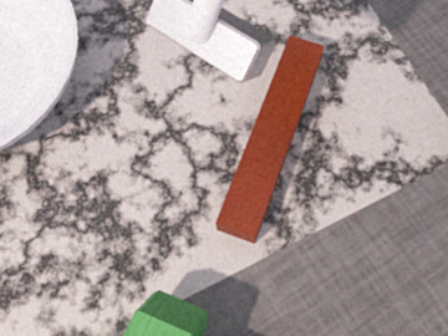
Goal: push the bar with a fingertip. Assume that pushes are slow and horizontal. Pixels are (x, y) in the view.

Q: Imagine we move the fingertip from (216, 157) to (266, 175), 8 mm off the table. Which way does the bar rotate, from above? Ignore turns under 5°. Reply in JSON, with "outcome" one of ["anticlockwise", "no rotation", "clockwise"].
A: {"outcome": "anticlockwise"}
